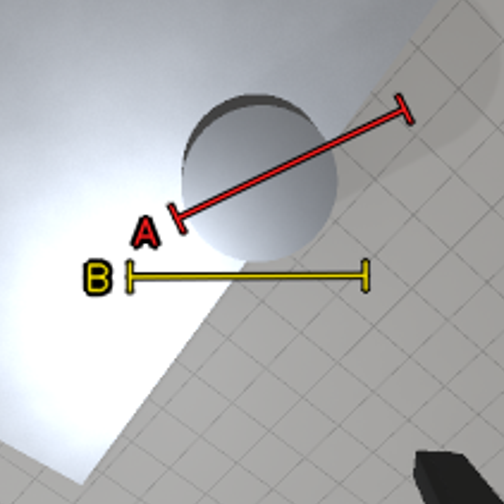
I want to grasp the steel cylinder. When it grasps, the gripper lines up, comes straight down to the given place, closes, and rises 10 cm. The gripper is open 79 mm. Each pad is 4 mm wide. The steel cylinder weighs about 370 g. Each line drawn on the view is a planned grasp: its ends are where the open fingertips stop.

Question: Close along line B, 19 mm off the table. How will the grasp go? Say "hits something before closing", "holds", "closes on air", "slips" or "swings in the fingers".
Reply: closes on air
